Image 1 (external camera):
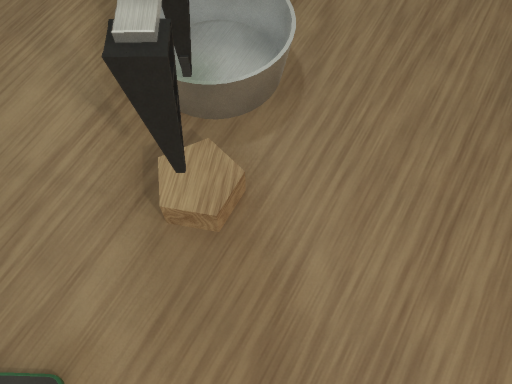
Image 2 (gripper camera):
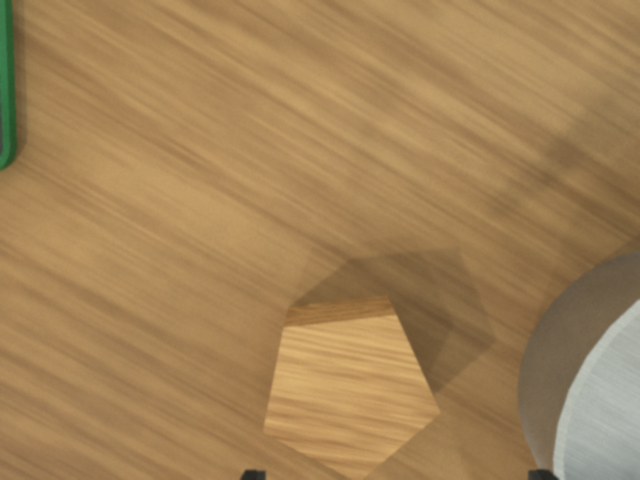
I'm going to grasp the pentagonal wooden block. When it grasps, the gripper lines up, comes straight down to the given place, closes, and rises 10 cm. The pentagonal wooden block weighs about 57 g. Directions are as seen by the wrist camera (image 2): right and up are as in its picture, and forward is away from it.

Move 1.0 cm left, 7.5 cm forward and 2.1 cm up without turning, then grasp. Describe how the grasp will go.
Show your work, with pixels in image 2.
Open fingertips: [260, 347] and [432, 346]
Their height above the table: 1.3 cm
Way in: clear.
The fingers overlap it by 1.7 cm from their tips.
Width at the pads: 5.5 cm
Once gripped, the pads press on it about 20° from head-on.
Weight: about 57 g
Center of mass: [346, 379], 1.3 cm horizontally from the middle of where it's gripped
The pads can hold that.
Answer: It's held firmly, and lifts cleanly.
